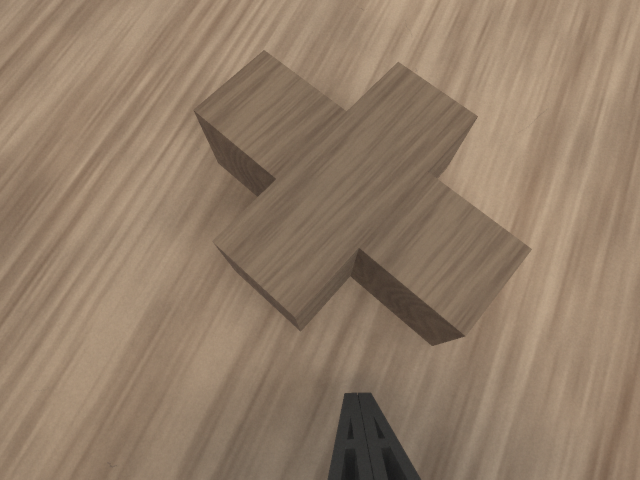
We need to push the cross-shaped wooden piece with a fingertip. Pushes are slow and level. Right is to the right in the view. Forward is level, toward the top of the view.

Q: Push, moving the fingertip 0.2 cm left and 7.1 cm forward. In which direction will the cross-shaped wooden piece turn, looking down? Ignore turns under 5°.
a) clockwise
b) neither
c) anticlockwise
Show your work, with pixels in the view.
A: The push goes from [357, 407] to [344, 169].
In the view, it goes mostly up.
The center of mass is at [348, 198]. Projected to the push's height, it's at [347, 204].
The push's line passes through the center of mass.
Pushing up, through the center of mass, slides it with almost no turn.
Answer: b

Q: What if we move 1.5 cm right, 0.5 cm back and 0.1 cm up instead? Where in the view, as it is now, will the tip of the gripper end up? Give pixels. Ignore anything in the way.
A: [414, 427]

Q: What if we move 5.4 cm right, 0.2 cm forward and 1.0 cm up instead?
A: [579, 401]
